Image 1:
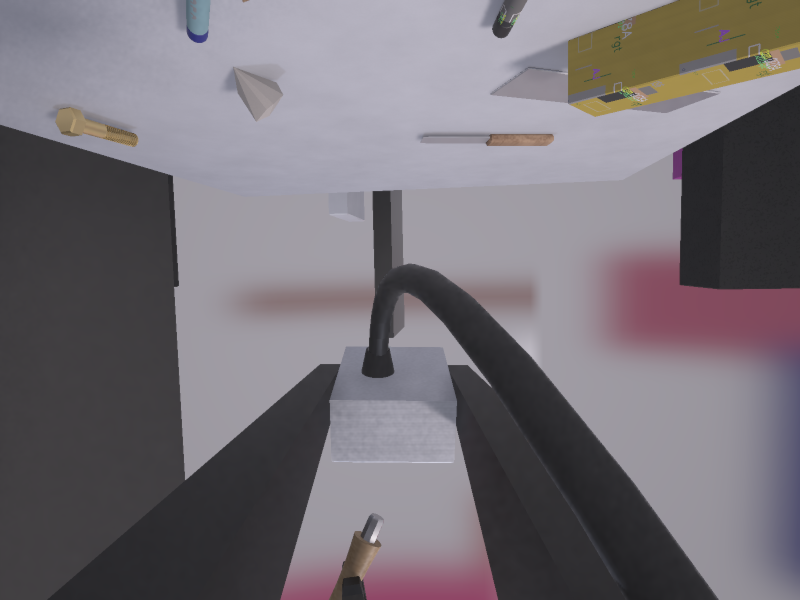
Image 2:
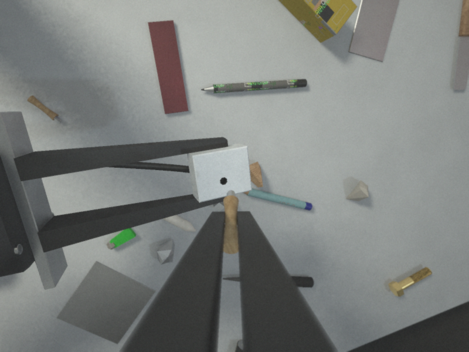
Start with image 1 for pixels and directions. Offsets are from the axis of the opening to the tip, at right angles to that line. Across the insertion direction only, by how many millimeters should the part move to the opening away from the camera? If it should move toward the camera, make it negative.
+4.3 mm
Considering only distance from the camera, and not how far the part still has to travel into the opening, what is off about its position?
It is too close to the camera
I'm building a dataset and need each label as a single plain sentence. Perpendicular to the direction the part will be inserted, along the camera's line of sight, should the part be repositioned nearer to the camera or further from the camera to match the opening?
It should be repositioned further from the camera.
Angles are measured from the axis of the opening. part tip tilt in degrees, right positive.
25
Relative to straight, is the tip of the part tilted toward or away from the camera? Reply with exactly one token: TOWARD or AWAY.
AWAY
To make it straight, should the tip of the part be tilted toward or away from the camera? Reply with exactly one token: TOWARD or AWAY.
TOWARD
